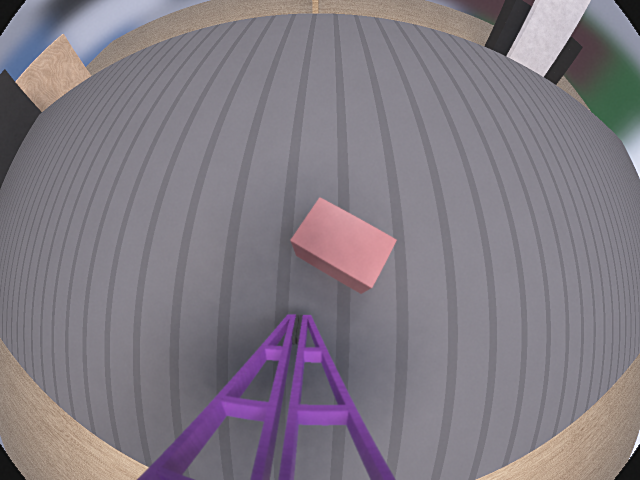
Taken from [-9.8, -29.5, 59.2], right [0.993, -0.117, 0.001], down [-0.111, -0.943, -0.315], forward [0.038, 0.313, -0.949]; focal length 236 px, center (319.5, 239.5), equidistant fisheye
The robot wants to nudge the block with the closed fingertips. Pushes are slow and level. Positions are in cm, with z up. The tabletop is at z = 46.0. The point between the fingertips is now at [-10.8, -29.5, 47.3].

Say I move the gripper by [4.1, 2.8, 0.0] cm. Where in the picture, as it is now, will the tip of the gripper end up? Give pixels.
[372, 255]

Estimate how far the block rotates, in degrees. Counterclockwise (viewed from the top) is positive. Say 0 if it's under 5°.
43

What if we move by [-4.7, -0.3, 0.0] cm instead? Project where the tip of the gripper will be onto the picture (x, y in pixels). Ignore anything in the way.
[212, 329]

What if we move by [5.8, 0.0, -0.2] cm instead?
[409, 302]

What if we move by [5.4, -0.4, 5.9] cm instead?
[472, 301]

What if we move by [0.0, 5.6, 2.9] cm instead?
[282, 188]
